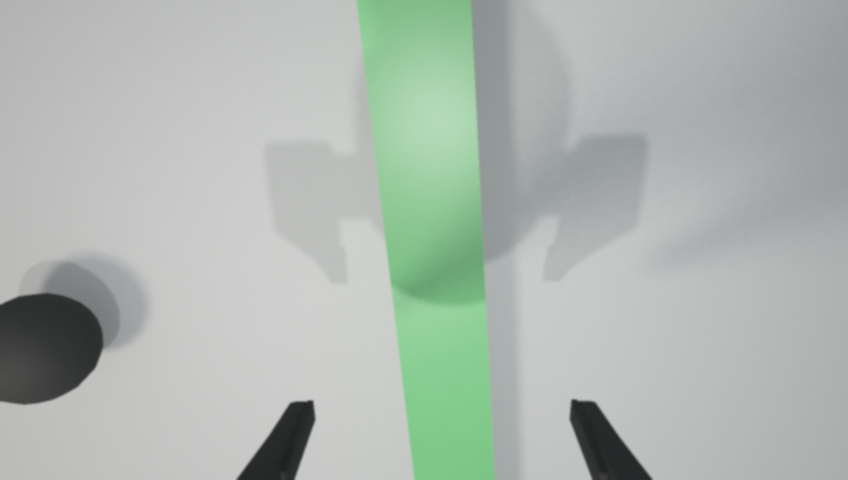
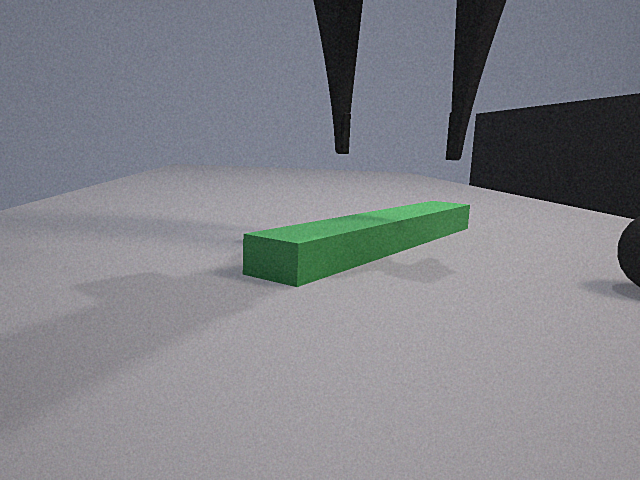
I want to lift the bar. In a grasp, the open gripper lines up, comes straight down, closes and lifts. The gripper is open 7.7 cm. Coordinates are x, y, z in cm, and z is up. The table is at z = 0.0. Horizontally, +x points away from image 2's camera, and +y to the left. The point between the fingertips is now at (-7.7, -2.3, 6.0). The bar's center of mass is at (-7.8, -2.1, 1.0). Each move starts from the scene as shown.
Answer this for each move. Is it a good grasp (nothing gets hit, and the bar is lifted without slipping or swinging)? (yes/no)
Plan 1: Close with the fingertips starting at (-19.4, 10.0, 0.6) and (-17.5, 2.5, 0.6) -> no
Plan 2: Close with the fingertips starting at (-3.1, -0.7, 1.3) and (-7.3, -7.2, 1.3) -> yes
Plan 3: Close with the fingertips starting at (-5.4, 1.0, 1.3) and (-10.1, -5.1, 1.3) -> yes
